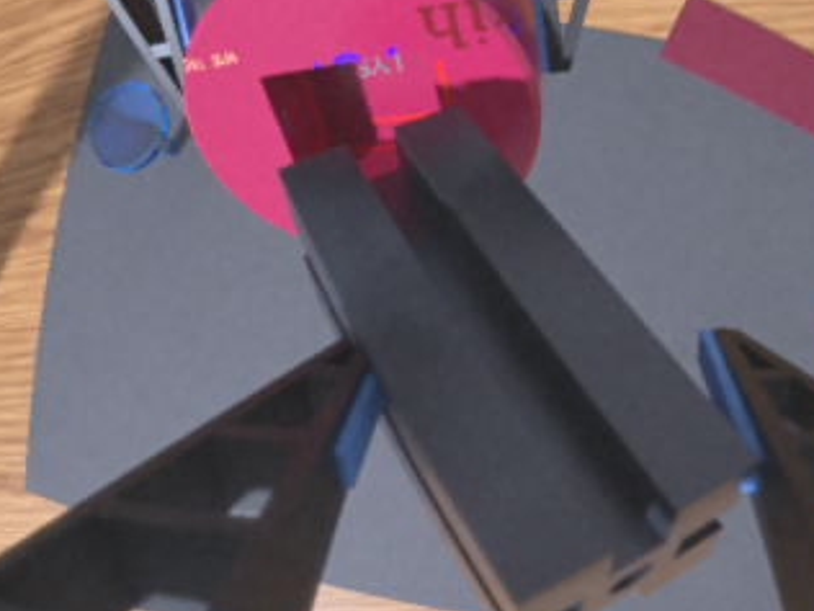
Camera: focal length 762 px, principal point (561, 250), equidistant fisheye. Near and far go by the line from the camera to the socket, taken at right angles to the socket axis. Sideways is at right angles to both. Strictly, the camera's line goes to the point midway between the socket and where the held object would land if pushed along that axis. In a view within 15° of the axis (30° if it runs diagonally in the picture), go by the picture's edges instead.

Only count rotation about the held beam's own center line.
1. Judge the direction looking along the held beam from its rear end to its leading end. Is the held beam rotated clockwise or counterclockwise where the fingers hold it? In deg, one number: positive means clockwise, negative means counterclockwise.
1
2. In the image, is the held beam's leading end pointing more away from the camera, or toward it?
away
